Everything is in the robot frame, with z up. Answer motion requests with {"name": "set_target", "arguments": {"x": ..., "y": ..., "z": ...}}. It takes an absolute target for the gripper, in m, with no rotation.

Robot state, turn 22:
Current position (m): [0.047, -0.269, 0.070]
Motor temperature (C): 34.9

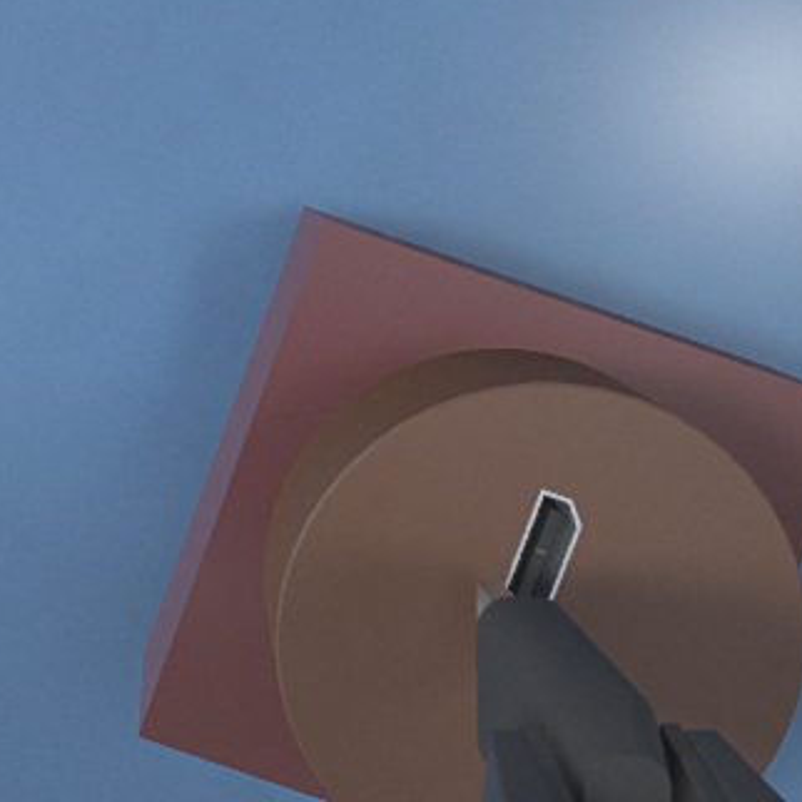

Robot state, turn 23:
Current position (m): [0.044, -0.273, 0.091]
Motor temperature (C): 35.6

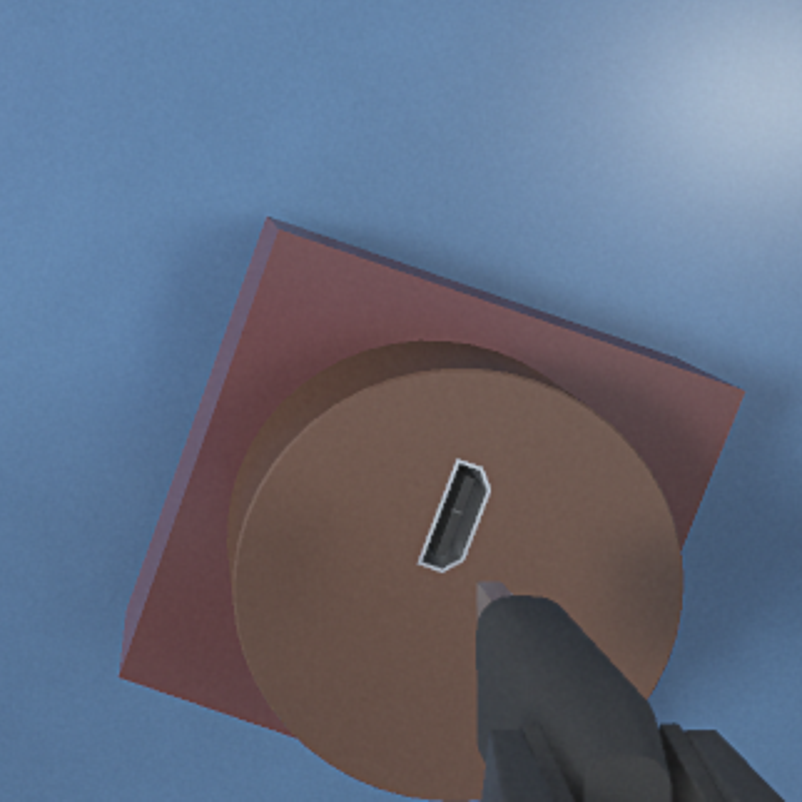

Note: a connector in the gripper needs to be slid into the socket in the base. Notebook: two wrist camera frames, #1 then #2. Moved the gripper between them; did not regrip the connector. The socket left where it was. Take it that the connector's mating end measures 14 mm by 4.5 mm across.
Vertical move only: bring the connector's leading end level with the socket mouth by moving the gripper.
{"name": "set_target", "arguments": {"x": 0.044, "y": -0.273, "z": 0.066}}

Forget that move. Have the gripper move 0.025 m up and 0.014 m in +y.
{"name": "set_target", "arguments": {"x": 0.044, "y": -0.259, "z": 0.116}}

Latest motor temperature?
35.6 C

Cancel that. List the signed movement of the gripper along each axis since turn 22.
[-0.003, -0.004, 0.021]
